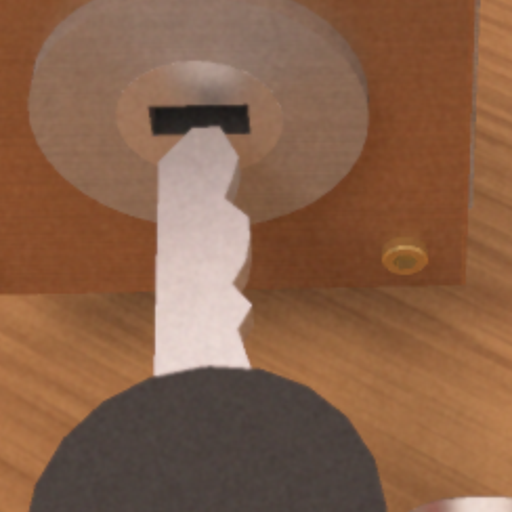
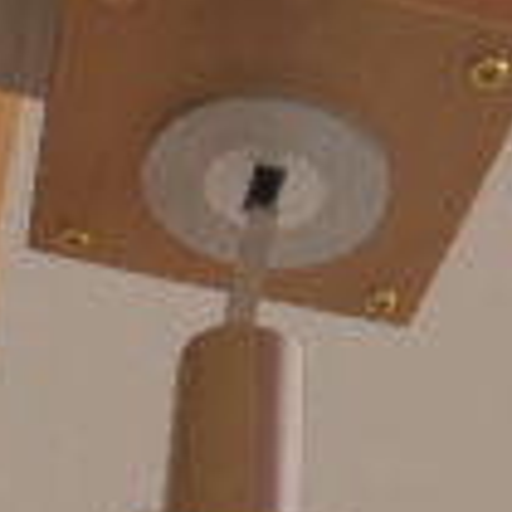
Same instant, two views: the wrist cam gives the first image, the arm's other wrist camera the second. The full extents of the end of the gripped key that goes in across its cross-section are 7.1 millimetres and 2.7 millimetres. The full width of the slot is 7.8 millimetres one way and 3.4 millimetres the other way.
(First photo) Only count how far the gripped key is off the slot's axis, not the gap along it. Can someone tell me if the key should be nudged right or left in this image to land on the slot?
It should be nudged left.
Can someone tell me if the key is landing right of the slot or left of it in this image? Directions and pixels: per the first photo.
It's landing right of it.
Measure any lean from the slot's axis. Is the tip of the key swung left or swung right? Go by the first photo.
It's swung left.
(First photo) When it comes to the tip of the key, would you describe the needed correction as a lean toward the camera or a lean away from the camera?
Away
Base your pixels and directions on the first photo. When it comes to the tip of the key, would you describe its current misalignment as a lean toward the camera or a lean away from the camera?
Toward
